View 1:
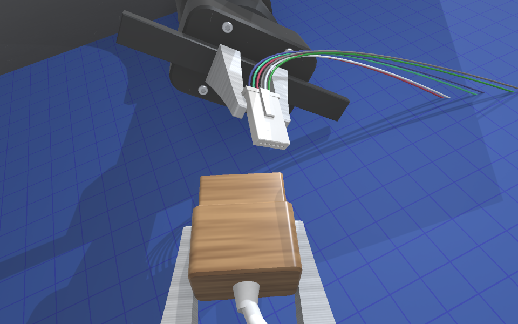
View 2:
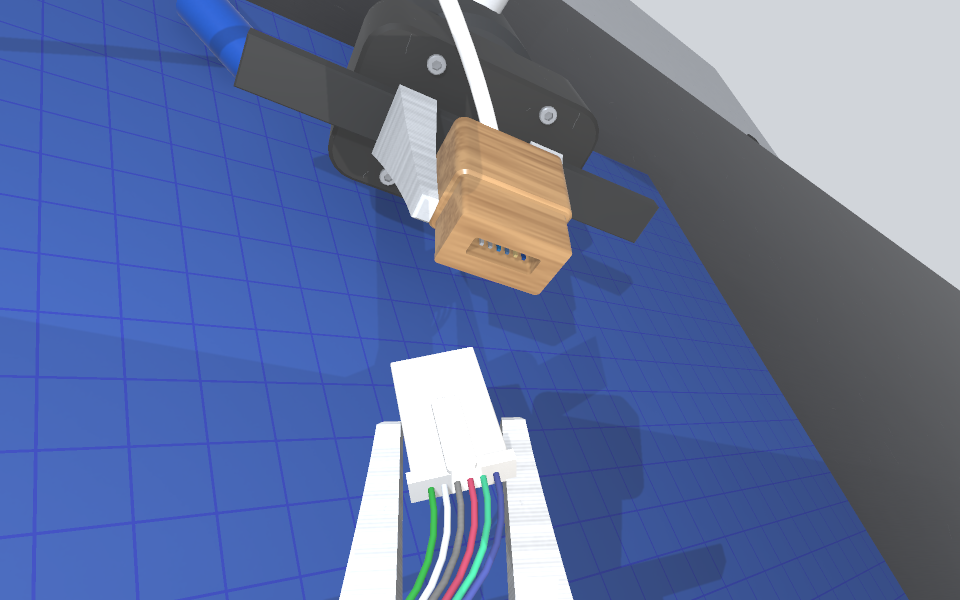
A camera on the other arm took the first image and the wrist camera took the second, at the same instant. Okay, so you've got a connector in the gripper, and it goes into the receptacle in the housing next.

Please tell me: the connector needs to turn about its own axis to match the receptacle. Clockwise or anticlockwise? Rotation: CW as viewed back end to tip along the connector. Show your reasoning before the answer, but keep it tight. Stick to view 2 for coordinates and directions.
Across its tip, its midline runs from [391, 370] to [473, 354]
Matched to the receptacle, that would run from [393, 355] to [469, 368]
So it's rolled about 28° anticlockwise
Answer: clockwise

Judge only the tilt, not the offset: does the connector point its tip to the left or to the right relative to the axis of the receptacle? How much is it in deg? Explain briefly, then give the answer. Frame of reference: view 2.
Tip at [432, 362]
20 mm back along its center line: [455, 450]
If it were straight, that would be at [430, 463]
The difference has a component of 26.0 px to the right
At about 6.33 px/mm, that's 26.0 / 6.33 = 4.1 mm
Its back end leans asin(4.1 / 20) = 12° that way, so its tip points to the left
Answer: 12° left

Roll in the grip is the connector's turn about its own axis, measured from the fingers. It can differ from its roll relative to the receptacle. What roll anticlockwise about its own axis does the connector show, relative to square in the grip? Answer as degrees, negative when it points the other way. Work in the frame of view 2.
3

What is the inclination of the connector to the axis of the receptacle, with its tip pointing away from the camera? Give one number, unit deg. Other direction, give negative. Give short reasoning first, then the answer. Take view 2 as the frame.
If it were straight, the connector would be seen about 54° from end-on
It's seen about 46° from end-on
Its back end leans 54 - 46 = 8° nearer to the camera, so its tip points further from the camera
Answer: 8

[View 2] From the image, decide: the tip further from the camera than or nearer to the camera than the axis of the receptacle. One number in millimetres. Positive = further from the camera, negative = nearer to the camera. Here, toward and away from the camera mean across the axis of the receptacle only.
0.6

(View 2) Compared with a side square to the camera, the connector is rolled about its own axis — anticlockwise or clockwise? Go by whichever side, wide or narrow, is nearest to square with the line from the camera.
clockwise
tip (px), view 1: [272, 144]
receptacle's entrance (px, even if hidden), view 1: [242, 188]
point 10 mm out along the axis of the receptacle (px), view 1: [241, 165]
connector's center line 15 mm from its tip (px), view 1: [264, 114]
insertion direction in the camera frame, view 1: [0.07, 0.75, -0.66]
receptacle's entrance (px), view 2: [503, 256]
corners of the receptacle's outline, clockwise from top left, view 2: [475, 236], [541, 260], [529, 275], [464, 253]
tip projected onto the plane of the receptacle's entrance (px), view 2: [434, 260]
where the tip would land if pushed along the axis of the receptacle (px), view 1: [279, 199]
